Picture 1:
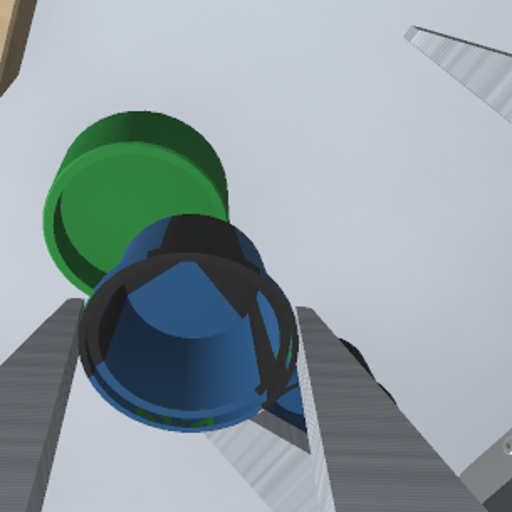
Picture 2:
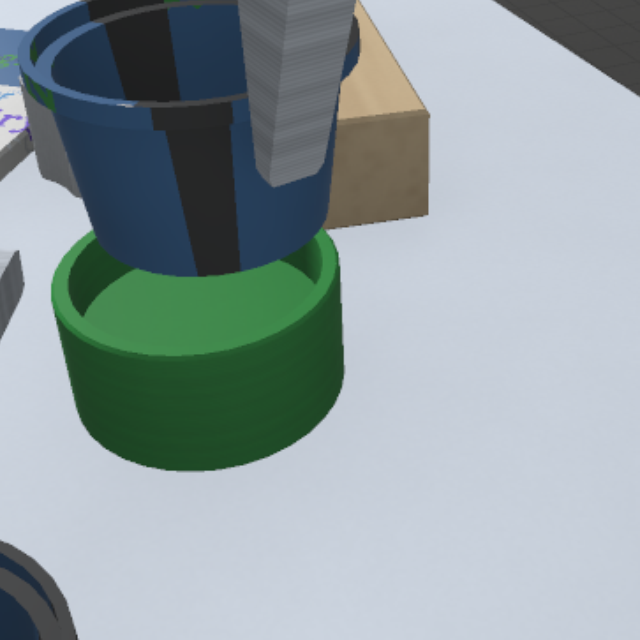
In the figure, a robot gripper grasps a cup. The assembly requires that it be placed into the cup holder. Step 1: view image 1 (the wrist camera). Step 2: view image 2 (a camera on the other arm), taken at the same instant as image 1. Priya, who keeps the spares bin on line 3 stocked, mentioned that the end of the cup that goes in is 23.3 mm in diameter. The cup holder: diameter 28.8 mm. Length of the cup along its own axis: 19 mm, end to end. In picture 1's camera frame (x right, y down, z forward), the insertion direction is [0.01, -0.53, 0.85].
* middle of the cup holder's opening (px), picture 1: [136, 232]
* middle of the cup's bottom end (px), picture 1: [192, 280]
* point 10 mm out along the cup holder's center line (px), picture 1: [131, 261]
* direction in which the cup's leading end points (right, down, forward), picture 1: [0.02, -0.53, 0.85]
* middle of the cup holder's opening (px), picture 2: [196, 266]
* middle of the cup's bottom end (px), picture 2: [212, 210]
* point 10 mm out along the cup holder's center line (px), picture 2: [186, 190]
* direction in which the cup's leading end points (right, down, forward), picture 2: [0.02, 0.84, 0.55]
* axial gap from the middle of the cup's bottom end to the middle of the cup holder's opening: 13.1 mm
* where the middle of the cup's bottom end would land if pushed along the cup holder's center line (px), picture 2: [224, 314]
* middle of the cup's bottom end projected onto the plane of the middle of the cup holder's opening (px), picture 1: [193, 241]

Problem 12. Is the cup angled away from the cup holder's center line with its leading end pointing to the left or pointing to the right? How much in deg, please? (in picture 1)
1 degree right

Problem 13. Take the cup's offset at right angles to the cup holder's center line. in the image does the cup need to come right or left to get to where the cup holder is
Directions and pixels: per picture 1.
left

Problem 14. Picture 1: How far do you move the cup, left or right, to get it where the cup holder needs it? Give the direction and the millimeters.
10.1 mm left

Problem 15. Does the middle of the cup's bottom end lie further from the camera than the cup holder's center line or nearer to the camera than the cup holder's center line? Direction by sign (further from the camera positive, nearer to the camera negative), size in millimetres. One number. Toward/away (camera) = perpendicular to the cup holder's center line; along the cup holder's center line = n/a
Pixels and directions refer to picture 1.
0.4

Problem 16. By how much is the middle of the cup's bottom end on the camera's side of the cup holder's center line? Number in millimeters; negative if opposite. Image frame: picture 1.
-0.4
